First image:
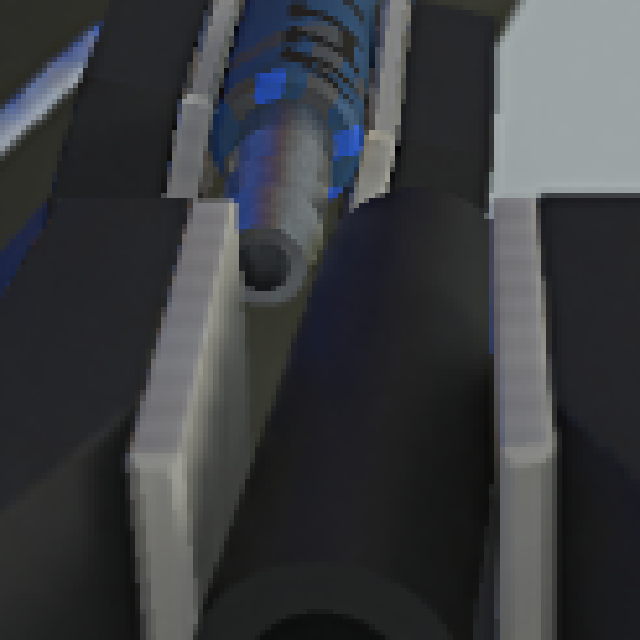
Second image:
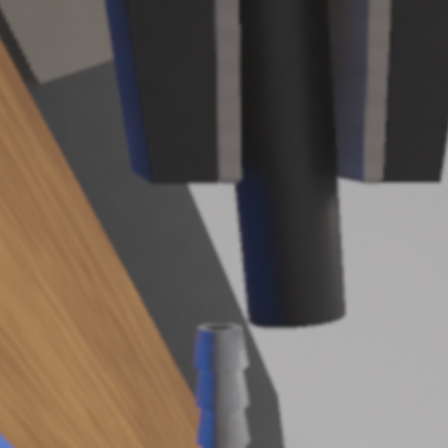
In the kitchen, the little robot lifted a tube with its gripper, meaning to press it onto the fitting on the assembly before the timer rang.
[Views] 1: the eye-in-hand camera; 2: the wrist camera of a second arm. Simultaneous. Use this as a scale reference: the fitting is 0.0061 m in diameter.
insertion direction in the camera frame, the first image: [-0.05, -0.42, 0.91]
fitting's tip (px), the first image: (262,266)
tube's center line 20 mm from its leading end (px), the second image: (281,124)
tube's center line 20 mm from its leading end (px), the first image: (378,454)
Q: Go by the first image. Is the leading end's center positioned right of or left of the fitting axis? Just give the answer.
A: right
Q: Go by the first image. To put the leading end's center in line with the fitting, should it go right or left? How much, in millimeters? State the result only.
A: left, 9 mm
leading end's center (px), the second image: (297,319)
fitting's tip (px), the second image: (219,327)
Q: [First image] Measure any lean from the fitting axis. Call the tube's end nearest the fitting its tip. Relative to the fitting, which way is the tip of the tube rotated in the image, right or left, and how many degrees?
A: Right, 5 degrees
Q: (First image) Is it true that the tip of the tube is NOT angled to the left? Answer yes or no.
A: yes
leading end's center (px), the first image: (420,278)
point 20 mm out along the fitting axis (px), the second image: (213,129)
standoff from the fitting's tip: 1 mm
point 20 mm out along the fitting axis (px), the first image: (228,446)
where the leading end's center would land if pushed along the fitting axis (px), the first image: (420,274)
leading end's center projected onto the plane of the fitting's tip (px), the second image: (297,324)
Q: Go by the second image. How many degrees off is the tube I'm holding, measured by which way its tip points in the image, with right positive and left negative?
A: 5°
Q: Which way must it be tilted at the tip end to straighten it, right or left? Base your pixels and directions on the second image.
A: left
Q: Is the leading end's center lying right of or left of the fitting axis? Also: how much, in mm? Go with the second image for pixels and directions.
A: right, 9 mm
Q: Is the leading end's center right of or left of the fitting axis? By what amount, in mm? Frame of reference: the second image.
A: right, 9 mm
